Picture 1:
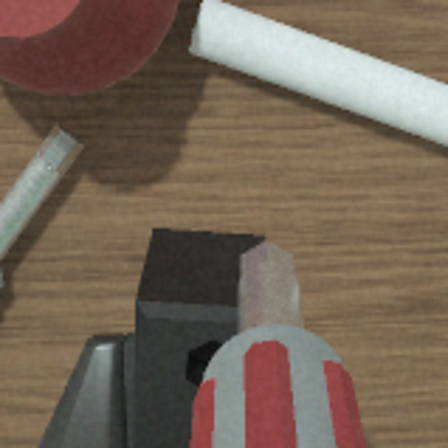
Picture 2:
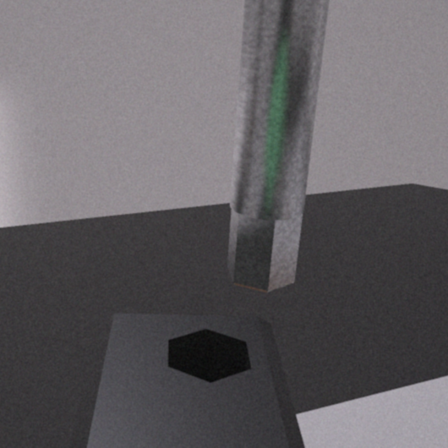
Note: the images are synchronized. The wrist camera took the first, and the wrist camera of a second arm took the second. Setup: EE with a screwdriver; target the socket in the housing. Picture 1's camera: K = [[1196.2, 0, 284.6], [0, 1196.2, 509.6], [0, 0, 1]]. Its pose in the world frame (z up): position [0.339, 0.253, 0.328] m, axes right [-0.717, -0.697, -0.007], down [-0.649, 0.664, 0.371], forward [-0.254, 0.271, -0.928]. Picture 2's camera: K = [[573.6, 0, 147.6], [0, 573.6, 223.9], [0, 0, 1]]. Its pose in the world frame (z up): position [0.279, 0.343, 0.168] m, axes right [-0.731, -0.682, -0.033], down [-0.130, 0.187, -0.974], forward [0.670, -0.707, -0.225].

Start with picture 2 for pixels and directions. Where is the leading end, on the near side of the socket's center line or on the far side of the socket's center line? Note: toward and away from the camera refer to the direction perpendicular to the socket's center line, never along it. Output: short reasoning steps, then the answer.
Picture 2: leading end at [259, 278], socket at [208, 353]
Picture 1: leading end at [267, 268], socket at [212, 367]
Let g be the gap along the axis, d the offset away from picture 2's camera, and s the offset to the right in picture 2
s ≈ 5.4 mm
In picture 2 it looks 10.2 mm out along the axis: 0.82 g + 0.56 d - 0.03 s = 10.2
In picture 1 it looks -15.8 mm out along the axis: 0.41 g - 0.91 d + 0.09 s = -15.8
Solving: g = 0.3 mm, d = 18.0 mm
So: Far side
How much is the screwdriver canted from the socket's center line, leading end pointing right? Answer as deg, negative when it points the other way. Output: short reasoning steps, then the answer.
Leading end at [259, 278]
30 mm back along its center line: [282, 40]
If it were straight, that would be at [278, 40]
The difference has a component of 4.4 px right
At about 9.08 px/mm, that's 4.4 / 9.08 = 0.5 mm
Its rear end leans asin(0.5 / 30) = 1° that way, so its leading end points left
So: -1
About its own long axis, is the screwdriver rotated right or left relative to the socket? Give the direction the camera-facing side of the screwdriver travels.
Right
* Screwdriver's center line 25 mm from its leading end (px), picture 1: [271, 329]
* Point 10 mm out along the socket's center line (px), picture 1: [210, 393]
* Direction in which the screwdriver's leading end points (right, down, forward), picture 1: [-0.04, -0.51, 0.86]
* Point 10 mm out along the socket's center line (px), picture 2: [211, 268]
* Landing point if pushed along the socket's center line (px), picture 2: [259, 279]
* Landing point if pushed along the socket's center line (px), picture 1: [267, 267]
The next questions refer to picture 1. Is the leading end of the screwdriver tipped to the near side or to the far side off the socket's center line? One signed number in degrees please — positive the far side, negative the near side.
0
